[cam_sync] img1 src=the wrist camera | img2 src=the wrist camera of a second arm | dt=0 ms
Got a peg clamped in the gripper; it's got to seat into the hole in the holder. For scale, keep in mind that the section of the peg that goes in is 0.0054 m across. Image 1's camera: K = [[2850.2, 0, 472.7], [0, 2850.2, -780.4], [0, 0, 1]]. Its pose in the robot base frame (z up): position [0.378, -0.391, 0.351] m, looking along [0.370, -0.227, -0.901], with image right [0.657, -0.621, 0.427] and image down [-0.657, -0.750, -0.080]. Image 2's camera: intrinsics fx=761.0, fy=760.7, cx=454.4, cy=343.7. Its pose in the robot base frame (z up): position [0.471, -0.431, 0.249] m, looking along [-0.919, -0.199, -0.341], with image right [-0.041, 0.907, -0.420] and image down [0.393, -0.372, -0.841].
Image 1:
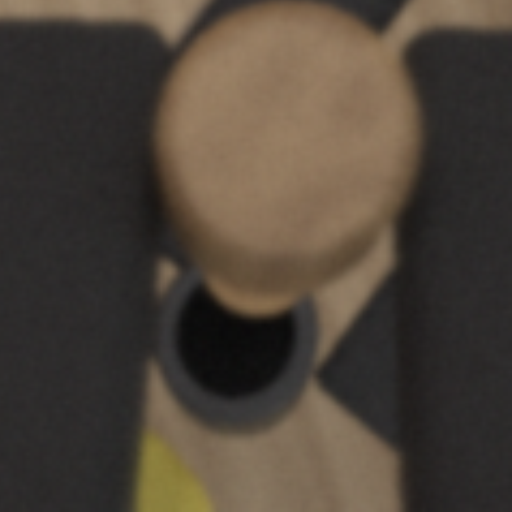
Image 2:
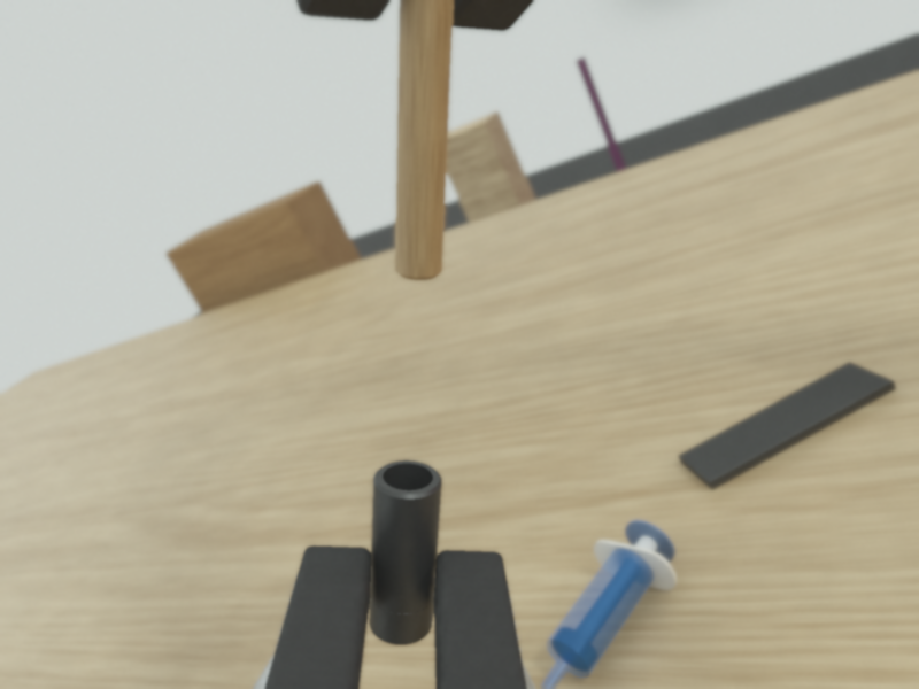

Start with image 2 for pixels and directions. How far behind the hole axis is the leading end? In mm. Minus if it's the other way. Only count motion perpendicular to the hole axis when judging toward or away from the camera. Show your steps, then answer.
Leading end at (418, 274), hole at (408, 476)
Gap along the axis ≈ 28.0 mm
Pushed straight in, it lands at (408, 486)
Its miss has a component of 9.6 px toward the viewer
Scale that way ≈ 4.26 px/mm
Offset = 9.6 / 4.26 = 2.3 mm
=> -2.3
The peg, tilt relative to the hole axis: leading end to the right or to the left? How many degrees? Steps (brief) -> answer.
Leading end at (418, 274)
20 mm back along its center line: (423, 89)
If it were straight, that would be at (427, 89)
The difference has a component of 3.7 px to the left
At about 9.72 px/mm, that's 3.7 / 9.72 = 0.4 mm
Its rear end leans asin(0.4 / 20) = 1° that way, so its leading end points to the right
=> right, 1 degree
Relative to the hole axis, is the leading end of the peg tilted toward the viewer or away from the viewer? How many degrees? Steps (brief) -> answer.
Leading end at (418, 274)
20 mm back along its center line: (423, 89)
If it were straight, that would be at (427, 89)
The difference has a component of 0.2 px toward the viewer
At about 0.67 px/mm, that's 0.2 / 0.67 = 0.3 mm
Its rear end leans asin(0.3 / 20) = 1° that way, so its leading end points away from the viewer
=> away, 1 degree
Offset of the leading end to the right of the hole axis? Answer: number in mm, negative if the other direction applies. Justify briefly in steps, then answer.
Leading end at (418, 274), hole at (408, 476)
Gap along the axis ≈ 28.0 mm
Pushed straight in, it lands at (408, 486)
Its miss has a component of 0.5 px to the right
Scale that way ≈ 7.8 px/mm
Offset = 0.5 / 7.8 = 0.1 mm
=> 0.1
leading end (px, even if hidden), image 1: (260, 251)
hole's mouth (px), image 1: (235, 333)
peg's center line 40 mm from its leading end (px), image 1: (286, 142)
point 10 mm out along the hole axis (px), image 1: (233, 321)
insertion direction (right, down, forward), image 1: [-0.07, 0.42, 0.91]
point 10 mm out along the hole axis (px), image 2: (411, 407)
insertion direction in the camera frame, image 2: [-0.07, 0.92, 0.38]
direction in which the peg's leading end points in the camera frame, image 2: [-0.05, 0.92, 0.39]
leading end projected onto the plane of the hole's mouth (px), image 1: (261, 296)
